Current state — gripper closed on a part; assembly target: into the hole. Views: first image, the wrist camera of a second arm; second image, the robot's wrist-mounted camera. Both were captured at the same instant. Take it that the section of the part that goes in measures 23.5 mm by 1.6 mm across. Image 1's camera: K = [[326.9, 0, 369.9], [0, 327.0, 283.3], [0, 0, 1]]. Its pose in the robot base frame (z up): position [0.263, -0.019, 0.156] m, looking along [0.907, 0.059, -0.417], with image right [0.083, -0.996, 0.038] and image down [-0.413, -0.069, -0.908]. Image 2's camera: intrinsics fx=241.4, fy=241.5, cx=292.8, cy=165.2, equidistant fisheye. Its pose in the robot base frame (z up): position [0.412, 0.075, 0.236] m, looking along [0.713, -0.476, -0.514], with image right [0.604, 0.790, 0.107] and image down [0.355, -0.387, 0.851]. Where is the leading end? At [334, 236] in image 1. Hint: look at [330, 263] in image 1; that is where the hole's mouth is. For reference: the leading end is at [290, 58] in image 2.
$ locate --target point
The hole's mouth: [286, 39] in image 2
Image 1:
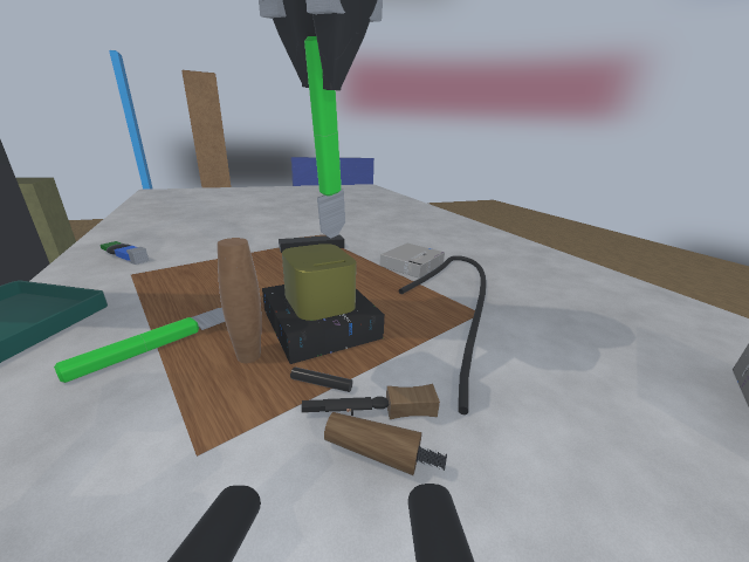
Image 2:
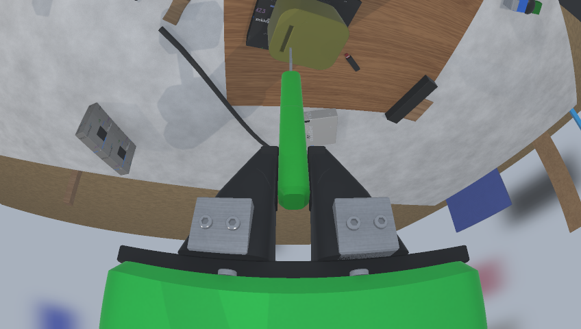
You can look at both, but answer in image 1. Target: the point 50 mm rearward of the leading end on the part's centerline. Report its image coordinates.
[328, 169]
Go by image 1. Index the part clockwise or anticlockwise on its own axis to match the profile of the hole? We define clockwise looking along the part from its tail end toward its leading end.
clockwise
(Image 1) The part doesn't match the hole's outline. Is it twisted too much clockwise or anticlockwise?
anticlockwise
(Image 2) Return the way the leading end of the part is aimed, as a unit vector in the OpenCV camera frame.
[-0.02, -0.76, 0.65]
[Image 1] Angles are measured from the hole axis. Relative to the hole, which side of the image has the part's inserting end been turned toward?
Right
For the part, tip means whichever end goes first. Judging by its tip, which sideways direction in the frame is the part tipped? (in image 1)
Right
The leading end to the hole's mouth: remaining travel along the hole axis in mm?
19.8 mm
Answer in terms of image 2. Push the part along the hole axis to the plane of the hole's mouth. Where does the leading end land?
[288, 45]
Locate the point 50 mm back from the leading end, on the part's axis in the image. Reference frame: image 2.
[291, 93]
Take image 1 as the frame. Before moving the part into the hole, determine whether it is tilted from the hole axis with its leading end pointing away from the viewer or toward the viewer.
away
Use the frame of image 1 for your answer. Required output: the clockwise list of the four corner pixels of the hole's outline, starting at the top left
[313, 264], [344, 260], [345, 261], [315, 266]
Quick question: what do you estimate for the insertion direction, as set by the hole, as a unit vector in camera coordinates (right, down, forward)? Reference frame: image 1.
[-0.04, 0.91, 0.42]
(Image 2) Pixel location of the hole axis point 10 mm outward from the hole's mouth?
[287, 45]
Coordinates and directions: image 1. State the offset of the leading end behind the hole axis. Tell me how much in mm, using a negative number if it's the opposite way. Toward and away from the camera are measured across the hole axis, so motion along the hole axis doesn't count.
4.3
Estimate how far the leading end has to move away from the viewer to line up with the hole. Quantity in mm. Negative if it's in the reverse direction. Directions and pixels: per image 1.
-4.3
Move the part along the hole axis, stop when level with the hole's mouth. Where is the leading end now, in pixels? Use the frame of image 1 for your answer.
[334, 261]
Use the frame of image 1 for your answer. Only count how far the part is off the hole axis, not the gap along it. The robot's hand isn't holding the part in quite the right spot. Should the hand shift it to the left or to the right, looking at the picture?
It should shift it to the left.
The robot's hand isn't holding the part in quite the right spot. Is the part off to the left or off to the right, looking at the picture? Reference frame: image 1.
It's off to the right.
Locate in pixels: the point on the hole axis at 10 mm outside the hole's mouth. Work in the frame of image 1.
[329, 250]
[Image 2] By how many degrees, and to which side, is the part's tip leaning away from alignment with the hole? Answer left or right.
4 degrees, right
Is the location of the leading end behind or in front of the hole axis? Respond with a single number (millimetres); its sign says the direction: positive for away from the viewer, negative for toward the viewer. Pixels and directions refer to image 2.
5.4
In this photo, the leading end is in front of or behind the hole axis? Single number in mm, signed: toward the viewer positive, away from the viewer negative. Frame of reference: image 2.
-5.4
